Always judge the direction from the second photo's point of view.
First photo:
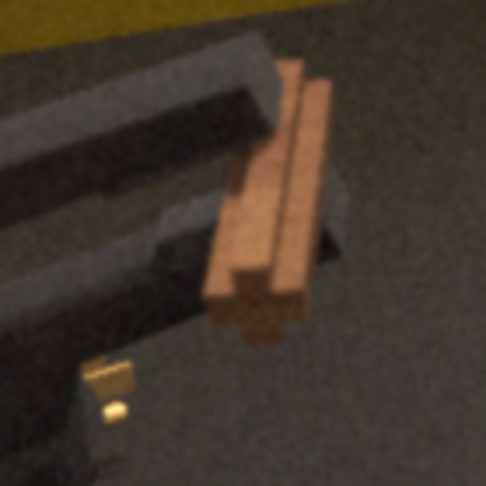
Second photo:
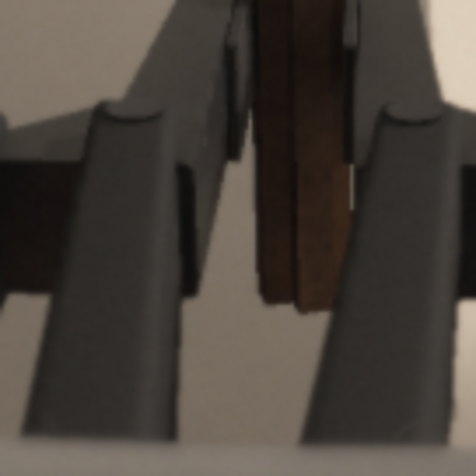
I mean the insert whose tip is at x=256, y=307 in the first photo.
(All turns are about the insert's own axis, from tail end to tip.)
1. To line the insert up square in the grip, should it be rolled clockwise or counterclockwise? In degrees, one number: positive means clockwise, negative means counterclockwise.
19
